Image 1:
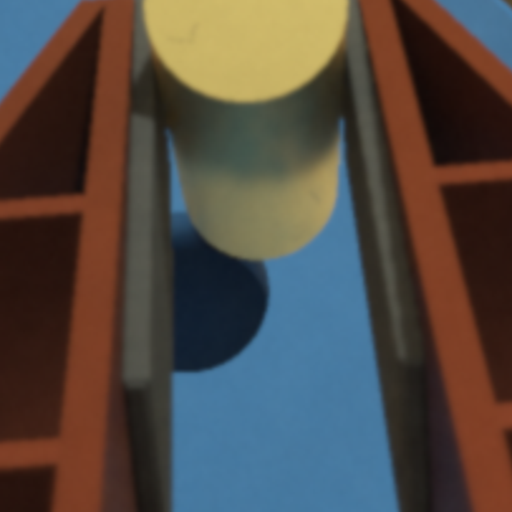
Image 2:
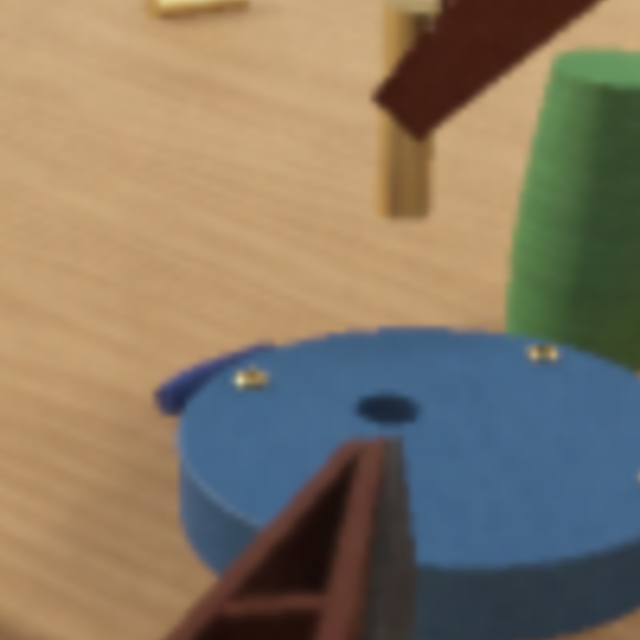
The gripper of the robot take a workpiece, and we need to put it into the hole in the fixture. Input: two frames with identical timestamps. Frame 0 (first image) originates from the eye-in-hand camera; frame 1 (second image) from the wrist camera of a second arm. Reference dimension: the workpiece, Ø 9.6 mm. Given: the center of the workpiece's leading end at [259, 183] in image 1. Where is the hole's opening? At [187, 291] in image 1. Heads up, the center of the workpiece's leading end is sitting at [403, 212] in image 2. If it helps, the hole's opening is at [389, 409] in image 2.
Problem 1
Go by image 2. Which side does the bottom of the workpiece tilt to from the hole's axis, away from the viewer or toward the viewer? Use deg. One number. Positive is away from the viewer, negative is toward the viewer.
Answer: 0.0
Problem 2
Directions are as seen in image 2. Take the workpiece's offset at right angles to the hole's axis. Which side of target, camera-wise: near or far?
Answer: Far.
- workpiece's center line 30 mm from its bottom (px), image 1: [248, 36]
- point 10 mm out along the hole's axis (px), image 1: [180, 264]
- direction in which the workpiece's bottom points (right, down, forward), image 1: [0.01, 0.24, 0.97]
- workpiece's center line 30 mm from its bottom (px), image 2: [409, 36]
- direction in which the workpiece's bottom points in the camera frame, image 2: [-0.09, 0.86, 0.51]
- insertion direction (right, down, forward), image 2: [-0.09, 0.86, 0.51]
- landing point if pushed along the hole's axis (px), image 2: [396, 395]
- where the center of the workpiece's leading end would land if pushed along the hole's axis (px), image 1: [268, 293]
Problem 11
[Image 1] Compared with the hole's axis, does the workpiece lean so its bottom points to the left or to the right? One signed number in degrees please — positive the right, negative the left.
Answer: 0.0
